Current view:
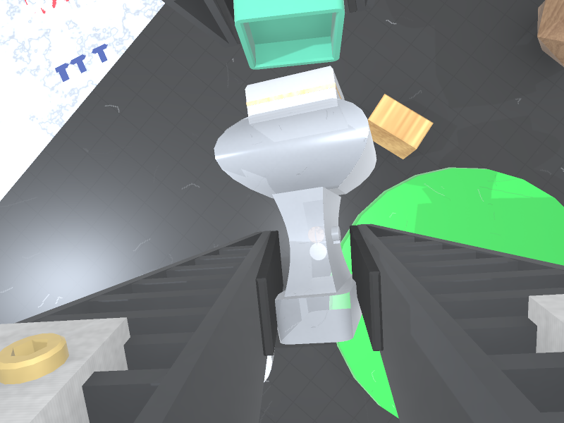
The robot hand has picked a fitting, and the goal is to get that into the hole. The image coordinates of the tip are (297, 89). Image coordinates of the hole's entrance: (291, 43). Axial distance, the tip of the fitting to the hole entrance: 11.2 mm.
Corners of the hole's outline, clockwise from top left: (242, 24), (336, 13), (332, 58), (256, 66)
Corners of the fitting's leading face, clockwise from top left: (247, 85), (330, 65), (341, 93), (271, 108)
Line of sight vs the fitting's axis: 70°
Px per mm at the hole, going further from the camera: 2.1
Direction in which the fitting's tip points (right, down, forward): [-0.12, -0.99, 0.07]
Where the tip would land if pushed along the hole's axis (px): (294, 47)
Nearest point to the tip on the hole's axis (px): (294, 86)
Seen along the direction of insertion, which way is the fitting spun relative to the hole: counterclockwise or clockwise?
It's spun counterclockwise.
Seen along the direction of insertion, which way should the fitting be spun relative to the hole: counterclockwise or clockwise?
It should be spun clockwise.
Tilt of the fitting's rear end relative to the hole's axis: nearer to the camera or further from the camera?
Further
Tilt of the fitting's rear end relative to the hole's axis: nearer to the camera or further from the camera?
Further
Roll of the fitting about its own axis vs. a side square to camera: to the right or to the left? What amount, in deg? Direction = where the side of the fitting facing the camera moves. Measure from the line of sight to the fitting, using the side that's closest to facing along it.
Left, 11°
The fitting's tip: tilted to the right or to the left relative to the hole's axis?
Left
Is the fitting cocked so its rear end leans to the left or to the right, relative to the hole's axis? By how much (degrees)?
Right, 3°
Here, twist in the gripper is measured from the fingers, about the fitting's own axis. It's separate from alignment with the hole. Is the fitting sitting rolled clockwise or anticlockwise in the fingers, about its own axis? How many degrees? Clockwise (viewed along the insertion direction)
Anticlockwise, 11°
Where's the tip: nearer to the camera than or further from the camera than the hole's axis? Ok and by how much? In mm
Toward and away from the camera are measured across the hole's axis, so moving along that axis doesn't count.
Further, 2.3 mm
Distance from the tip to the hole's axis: 2.4 mm
